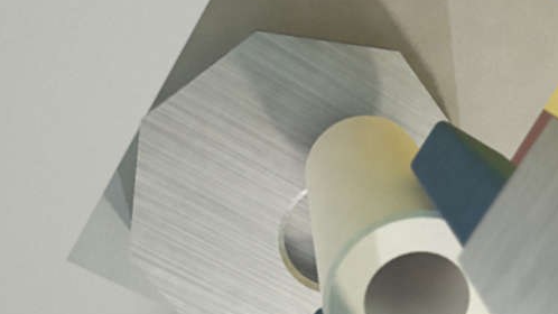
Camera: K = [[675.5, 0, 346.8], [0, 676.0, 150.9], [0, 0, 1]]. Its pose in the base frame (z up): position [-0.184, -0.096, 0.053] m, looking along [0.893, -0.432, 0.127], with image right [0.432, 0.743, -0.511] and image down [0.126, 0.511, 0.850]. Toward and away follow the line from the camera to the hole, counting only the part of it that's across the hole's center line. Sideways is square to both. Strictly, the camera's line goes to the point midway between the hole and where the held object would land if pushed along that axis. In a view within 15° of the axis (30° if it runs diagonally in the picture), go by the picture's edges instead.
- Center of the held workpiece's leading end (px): [364, 173]
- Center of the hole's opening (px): [339, 237]
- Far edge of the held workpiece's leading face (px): [385, 223]
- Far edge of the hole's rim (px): [360, 283]
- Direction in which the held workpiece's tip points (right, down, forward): [-0.10, -0.27, 0.96]
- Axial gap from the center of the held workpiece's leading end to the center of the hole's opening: 12.9 mm
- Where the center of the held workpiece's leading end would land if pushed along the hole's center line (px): [358, 163]
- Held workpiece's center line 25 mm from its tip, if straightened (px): [378, 196]

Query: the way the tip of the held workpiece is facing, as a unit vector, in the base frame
[0.78, -0.63, -0.06]

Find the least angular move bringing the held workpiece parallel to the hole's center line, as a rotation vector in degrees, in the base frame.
[-2, -2, 0]

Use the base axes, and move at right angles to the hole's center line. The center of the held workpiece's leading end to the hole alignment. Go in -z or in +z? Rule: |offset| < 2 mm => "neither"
+z

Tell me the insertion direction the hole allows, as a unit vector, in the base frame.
[0.78, -0.63, 0.00]

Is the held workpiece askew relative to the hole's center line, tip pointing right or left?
Right

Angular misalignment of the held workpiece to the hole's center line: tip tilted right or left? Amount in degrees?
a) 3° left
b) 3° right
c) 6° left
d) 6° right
b

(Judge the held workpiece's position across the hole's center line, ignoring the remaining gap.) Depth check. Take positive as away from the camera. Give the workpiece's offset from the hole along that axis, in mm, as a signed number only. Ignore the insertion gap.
-20.7

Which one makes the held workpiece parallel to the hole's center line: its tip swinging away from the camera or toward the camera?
Away

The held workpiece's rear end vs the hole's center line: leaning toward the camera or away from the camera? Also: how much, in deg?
Away, 2°
